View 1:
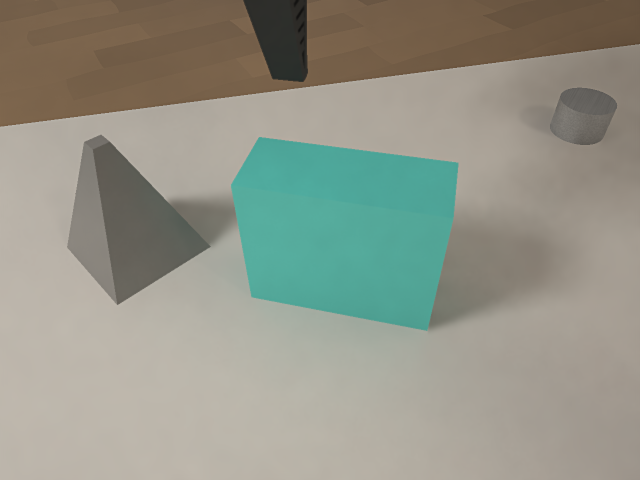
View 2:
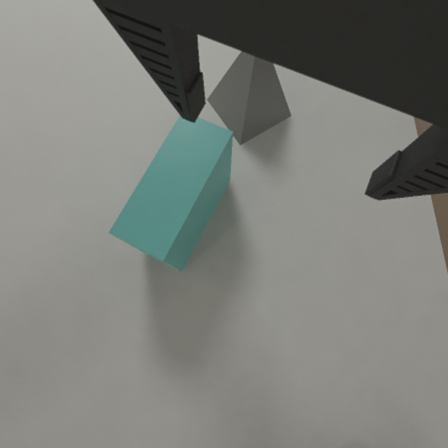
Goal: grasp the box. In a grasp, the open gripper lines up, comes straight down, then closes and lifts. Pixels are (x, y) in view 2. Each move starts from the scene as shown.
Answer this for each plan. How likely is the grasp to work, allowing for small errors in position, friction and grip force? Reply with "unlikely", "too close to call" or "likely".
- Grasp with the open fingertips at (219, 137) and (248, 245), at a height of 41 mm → unlikely
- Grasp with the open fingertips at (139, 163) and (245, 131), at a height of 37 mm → unlikely
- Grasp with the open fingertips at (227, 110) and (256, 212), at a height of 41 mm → unlikely
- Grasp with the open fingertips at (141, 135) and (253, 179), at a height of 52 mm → likely
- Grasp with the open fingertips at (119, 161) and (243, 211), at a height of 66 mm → likely
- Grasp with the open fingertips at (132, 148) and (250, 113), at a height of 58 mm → unlikely
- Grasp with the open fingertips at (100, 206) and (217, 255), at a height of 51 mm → likely
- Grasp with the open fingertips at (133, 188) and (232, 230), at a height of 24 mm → likely
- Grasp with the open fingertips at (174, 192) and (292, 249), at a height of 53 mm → unlikely
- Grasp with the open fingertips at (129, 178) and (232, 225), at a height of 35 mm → likely
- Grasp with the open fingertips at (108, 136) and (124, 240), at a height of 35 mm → unlikely
